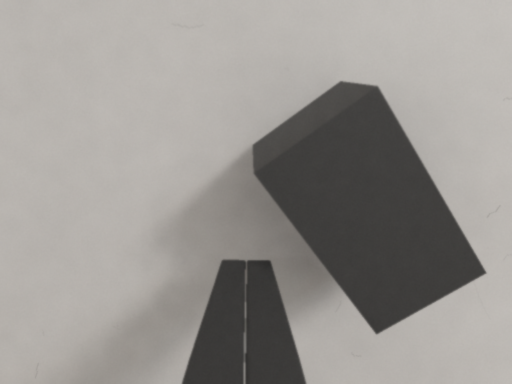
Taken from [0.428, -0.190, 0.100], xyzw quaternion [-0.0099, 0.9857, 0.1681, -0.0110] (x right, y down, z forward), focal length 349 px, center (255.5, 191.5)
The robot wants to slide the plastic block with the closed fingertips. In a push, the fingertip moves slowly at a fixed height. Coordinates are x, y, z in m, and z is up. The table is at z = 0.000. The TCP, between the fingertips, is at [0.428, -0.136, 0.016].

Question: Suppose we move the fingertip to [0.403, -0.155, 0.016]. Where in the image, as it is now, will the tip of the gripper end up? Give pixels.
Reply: [341, 214]

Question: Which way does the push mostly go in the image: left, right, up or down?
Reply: right

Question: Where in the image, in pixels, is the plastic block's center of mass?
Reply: [357, 202]

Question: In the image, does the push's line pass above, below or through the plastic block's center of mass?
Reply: Through it

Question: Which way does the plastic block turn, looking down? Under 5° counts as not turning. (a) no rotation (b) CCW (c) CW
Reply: a

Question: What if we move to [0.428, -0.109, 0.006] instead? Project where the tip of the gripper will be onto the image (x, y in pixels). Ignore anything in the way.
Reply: [245, 330]
